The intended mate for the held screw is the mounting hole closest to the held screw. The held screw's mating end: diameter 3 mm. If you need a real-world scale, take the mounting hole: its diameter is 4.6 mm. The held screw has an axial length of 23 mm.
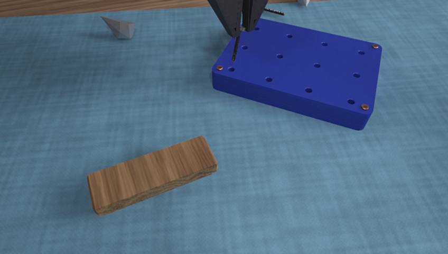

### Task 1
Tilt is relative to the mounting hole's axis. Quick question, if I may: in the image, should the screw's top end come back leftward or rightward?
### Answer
It should come back 10° leftward.
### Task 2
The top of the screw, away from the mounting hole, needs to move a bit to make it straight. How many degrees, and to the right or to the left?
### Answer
10° to the left
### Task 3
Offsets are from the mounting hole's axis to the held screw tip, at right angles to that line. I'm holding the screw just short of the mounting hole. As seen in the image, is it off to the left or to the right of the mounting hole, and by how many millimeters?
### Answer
To the right, 1 mm
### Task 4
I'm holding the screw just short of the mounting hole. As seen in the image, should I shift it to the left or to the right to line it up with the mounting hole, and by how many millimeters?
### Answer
To the left, 1 mm
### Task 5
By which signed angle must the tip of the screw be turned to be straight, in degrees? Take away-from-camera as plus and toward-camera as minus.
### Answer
+26°
